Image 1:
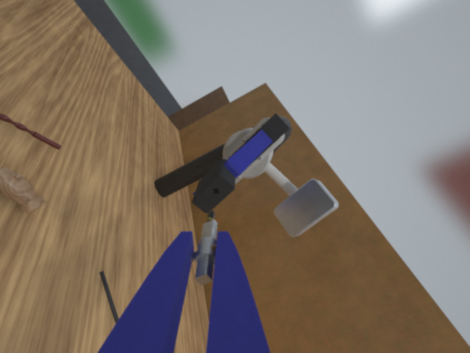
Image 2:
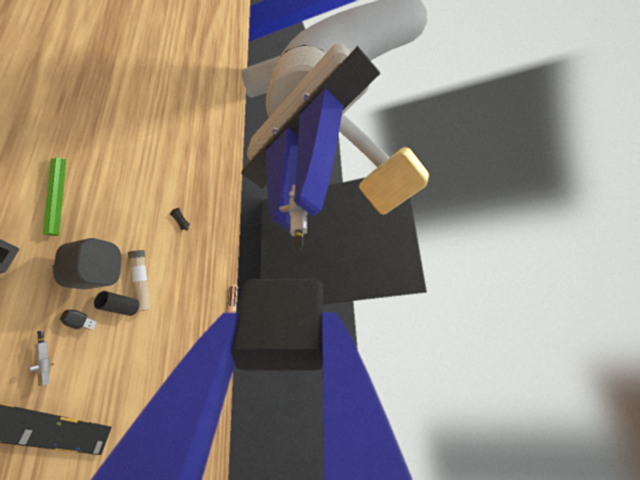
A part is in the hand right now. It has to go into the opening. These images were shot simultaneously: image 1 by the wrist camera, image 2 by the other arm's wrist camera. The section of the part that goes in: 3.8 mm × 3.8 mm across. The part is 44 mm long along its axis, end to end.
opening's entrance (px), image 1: (215, 191)
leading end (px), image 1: (211, 212)
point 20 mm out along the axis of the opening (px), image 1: (212, 207)
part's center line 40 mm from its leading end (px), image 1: (204, 272)
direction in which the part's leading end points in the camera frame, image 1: [-0.01, -0.52, 0.86]
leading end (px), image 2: (298, 247)
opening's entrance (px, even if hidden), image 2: (293, 292)
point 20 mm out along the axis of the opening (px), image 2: (296, 256)
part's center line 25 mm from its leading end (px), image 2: (298, 210)
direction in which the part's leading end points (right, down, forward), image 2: [0.05, 0.74, -0.67]
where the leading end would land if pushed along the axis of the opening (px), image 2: (295, 293)
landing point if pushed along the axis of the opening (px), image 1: (215, 190)
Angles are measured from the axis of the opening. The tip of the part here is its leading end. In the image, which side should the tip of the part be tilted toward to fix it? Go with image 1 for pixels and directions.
Right
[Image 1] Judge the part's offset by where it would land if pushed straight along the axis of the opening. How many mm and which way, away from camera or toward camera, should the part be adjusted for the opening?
1.1 mm away from the camera.
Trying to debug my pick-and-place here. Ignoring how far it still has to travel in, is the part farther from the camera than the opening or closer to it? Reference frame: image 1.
Closer
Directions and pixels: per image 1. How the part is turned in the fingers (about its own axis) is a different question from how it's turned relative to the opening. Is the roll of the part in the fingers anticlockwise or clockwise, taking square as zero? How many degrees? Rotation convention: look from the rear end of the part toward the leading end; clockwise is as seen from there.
Hard to tell from this view: somewhere between 5 degrees anticlockwise and 40 degrees anticlockwise. A closer look or another angle would help.
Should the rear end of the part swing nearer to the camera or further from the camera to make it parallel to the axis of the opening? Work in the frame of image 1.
nearer
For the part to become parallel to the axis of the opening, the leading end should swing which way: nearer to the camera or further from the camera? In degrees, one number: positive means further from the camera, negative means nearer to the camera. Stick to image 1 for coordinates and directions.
5
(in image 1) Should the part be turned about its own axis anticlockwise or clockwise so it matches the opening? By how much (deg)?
Can't tell exactly from this view: probably between 9 degrees anticlockwise and 44 degrees anticlockwise. A closer look or another angle would help.
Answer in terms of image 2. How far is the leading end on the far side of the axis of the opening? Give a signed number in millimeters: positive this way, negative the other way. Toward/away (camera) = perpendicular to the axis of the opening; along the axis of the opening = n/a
0.6
